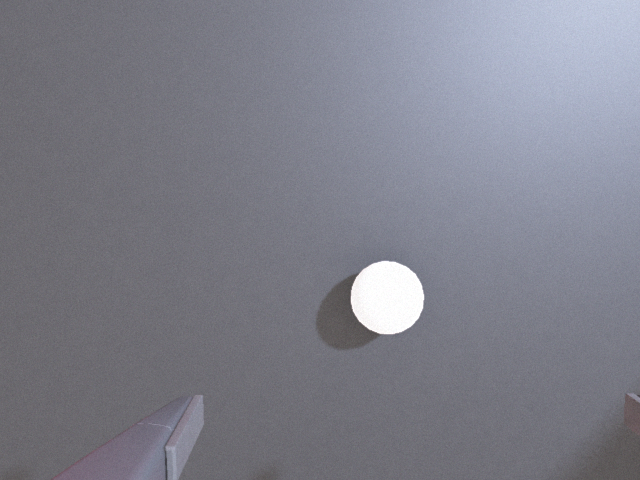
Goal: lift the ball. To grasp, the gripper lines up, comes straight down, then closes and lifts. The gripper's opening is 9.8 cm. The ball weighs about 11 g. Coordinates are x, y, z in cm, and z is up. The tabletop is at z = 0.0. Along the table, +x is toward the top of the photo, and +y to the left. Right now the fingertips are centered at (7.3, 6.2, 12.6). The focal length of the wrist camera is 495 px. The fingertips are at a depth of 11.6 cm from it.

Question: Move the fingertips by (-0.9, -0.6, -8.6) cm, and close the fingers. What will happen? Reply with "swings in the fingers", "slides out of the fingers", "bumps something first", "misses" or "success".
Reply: misses
